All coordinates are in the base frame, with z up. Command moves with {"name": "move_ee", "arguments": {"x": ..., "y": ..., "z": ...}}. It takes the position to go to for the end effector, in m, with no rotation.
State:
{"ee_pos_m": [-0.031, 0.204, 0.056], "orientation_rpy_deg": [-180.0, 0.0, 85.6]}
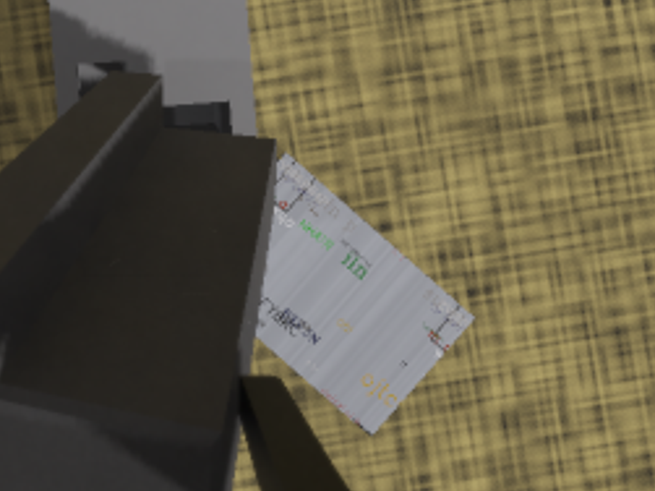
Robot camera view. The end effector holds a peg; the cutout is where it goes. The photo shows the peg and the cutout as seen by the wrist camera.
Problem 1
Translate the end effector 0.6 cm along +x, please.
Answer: {"name": "move_ee", "arguments": {"x": -0.025, "y": 0.204, "z": 0.056}}
